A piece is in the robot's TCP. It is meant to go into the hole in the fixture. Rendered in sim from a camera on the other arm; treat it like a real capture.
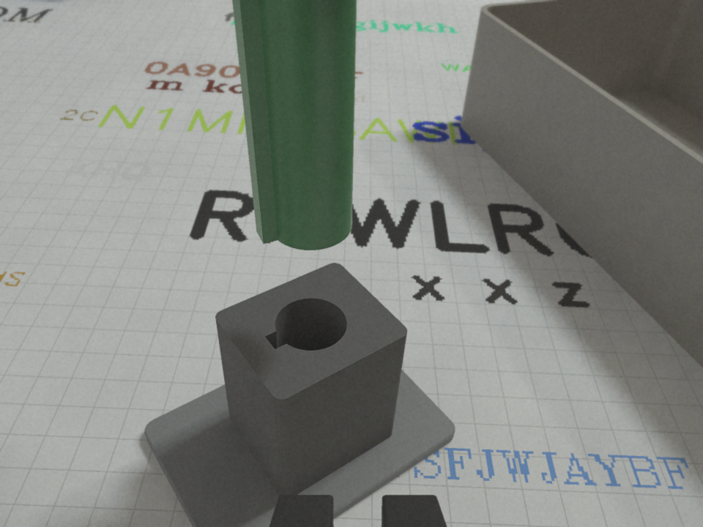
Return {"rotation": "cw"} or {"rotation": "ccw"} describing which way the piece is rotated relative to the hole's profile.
{"rotation": "cw"}

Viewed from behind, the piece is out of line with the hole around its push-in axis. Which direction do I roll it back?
Counterclockwise

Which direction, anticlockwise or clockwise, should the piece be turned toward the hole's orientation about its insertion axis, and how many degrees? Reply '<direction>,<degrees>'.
anticlockwise,11

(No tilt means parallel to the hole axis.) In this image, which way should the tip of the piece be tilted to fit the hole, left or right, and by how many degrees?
Left, 2 degrees
